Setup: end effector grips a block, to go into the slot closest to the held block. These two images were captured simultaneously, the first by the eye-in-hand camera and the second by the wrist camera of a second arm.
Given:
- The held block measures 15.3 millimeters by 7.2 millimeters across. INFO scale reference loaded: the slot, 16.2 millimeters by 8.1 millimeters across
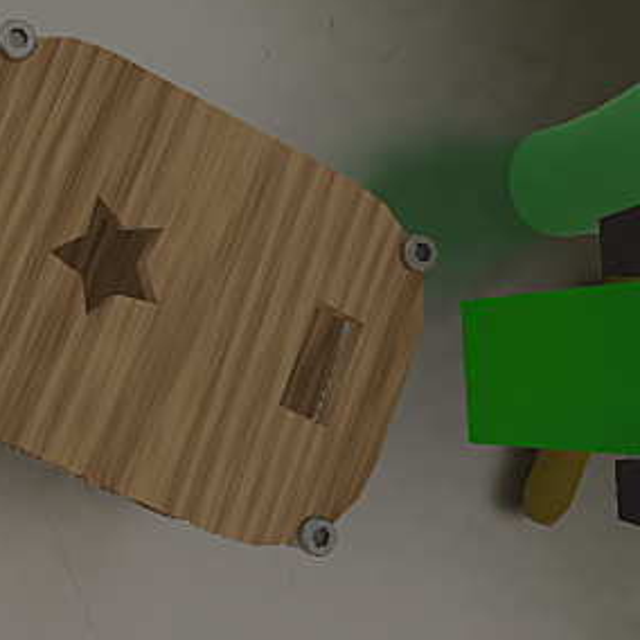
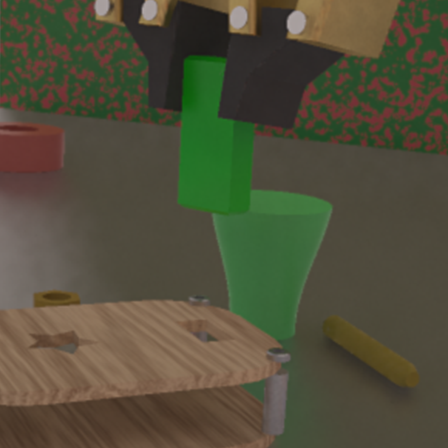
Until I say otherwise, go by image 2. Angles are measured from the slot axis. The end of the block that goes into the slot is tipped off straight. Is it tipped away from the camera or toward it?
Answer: toward
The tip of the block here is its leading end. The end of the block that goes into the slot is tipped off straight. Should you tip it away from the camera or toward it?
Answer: away
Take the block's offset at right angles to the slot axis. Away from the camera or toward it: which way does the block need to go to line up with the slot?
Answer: away
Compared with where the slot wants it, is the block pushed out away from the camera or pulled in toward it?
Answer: Pulled in
